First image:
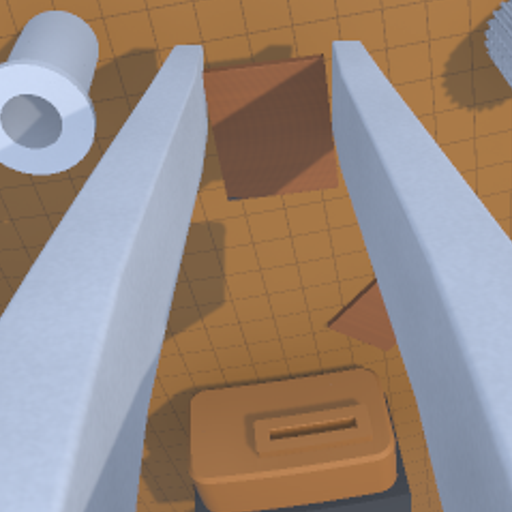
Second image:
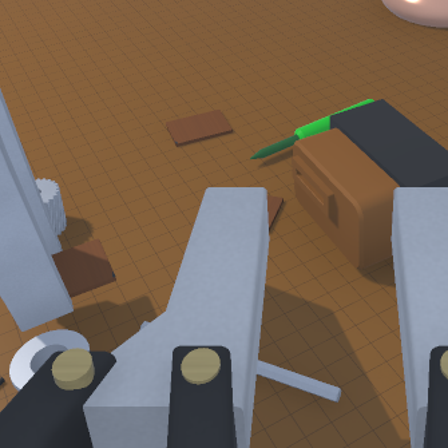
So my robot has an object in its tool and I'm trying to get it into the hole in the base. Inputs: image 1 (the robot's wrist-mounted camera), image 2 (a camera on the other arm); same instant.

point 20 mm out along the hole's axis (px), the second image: [268, 201]
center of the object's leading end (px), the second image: [107, 258]
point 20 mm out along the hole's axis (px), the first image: [304, 390]
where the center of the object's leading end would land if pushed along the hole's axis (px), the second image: [305, 186]
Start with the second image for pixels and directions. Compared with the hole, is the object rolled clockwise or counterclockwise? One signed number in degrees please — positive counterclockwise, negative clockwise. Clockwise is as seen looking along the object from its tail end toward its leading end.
-3
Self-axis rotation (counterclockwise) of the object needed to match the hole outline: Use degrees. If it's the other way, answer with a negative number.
3
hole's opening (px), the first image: [312, 428]
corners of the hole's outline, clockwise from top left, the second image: [296, 169], [323, 199], [323, 205], [296, 174]
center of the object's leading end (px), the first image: [283, 192]
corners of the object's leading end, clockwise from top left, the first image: [228, 195], [337, 182], [338, 188], [228, 201]
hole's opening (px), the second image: [309, 186]
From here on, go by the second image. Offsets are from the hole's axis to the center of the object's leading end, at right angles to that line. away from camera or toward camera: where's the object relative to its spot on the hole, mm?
away from camera, 4.2 mm
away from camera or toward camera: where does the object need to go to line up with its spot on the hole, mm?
toward camera, 4.2 mm
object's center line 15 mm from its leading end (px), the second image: [69, 272]
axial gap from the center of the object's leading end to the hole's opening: 89.4 mm
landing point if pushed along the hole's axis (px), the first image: [323, 420]
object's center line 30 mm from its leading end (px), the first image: [263, 72]
